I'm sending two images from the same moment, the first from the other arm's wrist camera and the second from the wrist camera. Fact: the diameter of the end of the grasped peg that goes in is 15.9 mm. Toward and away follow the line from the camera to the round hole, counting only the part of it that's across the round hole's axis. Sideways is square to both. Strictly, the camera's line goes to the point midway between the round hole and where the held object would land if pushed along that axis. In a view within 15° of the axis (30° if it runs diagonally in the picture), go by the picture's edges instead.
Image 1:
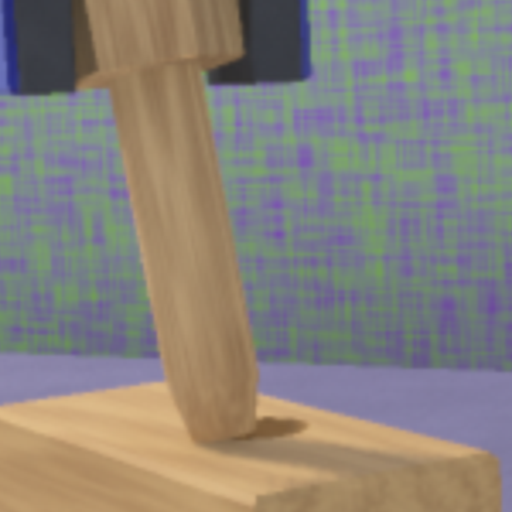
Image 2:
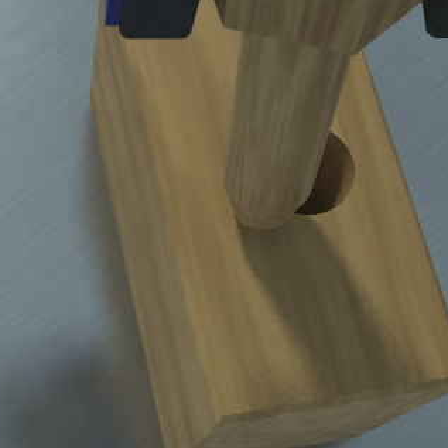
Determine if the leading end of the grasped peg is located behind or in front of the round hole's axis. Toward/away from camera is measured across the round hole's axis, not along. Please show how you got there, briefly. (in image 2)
Image 2: tip at [261, 204], round hole at [303, 167]
Image 1: tip at [224, 435], round hole at [255, 428]
Let g be the gap along the axis, d the offset away from image 2's camera, and s the offset to the right in image 2
s ≈ -3.2 mm
In image 2 it looks -9.6 mm out along the axis: 0.48 g + 0.88 d + 0.02 s = -9.6
In image 1 it looks -1.1 mm out along the axis: 0.98 g + 0.19 d - 0.04 s = -1.1
Solving: g = 0.9 mm, d = -11.4 mm
So: in front
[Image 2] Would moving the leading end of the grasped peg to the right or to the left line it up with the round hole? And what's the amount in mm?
3.2 mm right
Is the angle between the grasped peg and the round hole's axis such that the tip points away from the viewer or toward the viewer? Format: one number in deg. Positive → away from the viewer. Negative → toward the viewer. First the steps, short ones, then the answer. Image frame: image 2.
If it were straight, the grasped peg would be seen about 26° from end-on
It's seen about 31° from end-on
Its top leans 31 - 26 = 5° away from the viewer, so its tip points toward the viewer
So: -5
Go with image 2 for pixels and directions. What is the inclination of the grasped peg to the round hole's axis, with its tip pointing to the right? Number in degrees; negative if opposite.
9
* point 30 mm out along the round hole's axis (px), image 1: [246, 259]
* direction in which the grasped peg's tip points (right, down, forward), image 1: [0.19, 0.98, 0.08]
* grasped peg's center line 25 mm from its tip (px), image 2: [278, 127]
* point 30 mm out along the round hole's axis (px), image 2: [352, 90]
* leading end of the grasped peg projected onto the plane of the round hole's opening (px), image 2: [260, 206]
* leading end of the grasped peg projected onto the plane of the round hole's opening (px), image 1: [224, 441]
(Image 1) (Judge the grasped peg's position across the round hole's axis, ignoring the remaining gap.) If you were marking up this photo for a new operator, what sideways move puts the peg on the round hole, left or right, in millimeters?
Right, 5.5 mm
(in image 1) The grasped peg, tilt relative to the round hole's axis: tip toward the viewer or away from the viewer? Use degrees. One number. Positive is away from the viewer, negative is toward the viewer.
-6
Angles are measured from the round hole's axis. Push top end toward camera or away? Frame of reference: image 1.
toward
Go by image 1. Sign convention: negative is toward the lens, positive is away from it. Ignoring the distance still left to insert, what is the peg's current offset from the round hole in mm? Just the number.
-10.5
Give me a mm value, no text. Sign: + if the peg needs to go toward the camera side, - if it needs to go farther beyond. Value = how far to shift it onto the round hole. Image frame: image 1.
-10.5
